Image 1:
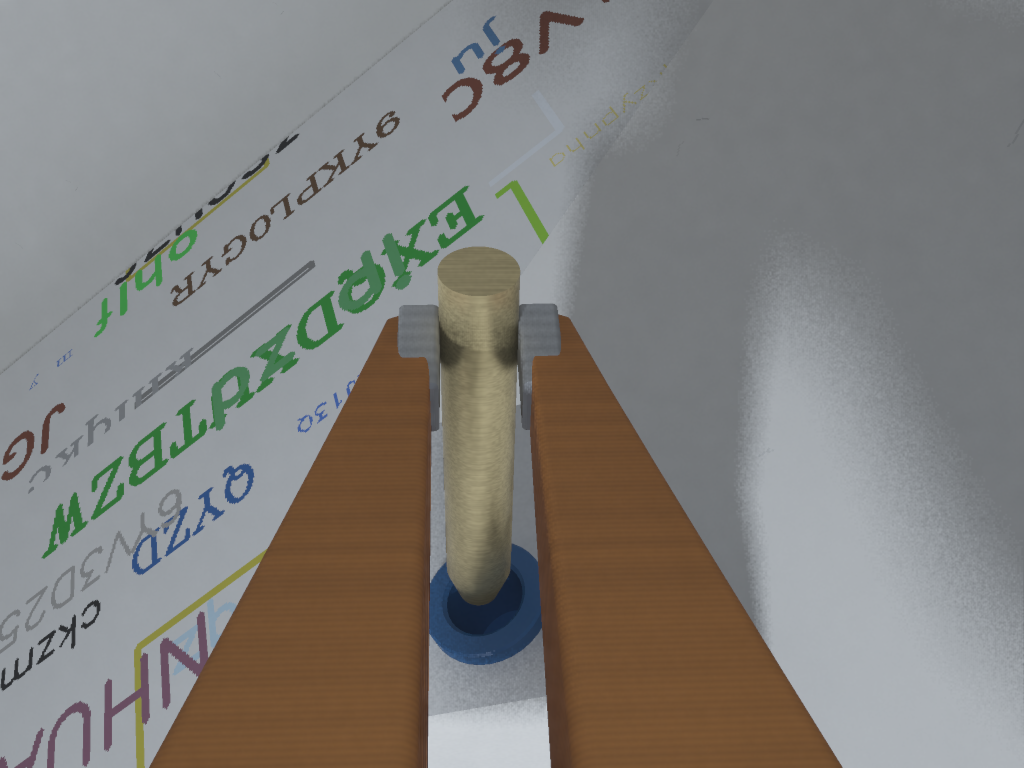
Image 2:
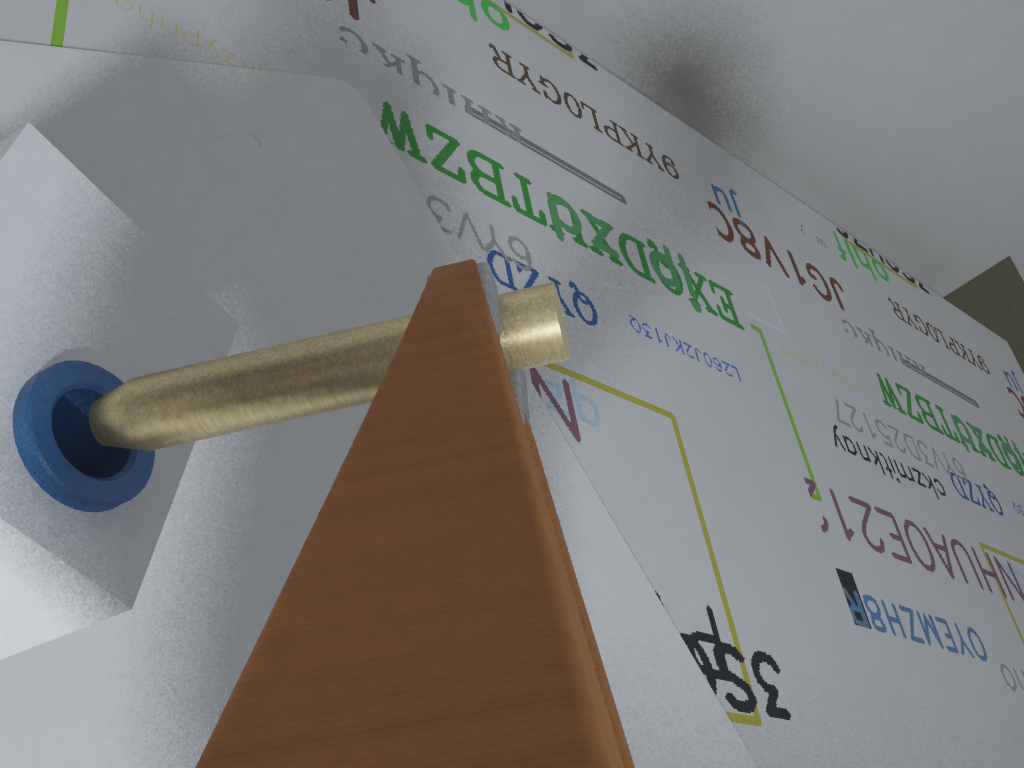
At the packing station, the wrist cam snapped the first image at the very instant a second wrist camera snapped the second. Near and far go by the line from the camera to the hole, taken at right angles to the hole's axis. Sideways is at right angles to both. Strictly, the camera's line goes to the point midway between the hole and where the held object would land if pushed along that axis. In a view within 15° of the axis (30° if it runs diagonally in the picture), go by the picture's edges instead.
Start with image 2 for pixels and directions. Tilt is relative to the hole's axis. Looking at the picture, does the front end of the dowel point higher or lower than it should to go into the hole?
higher
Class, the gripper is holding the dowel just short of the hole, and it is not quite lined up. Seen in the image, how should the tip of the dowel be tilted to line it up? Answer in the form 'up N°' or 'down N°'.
down 13°
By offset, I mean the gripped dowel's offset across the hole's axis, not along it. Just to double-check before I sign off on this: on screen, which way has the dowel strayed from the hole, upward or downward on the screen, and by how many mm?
Upward, 0.6 mm
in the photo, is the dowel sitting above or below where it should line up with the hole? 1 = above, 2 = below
1
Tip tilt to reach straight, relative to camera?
15° away from the camera.
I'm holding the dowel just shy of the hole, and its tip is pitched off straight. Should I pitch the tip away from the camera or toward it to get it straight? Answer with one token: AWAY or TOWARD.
AWAY
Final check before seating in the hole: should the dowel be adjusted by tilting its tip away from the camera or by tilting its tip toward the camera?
It should be adjusted by tilting its tip 15° away from the camera.
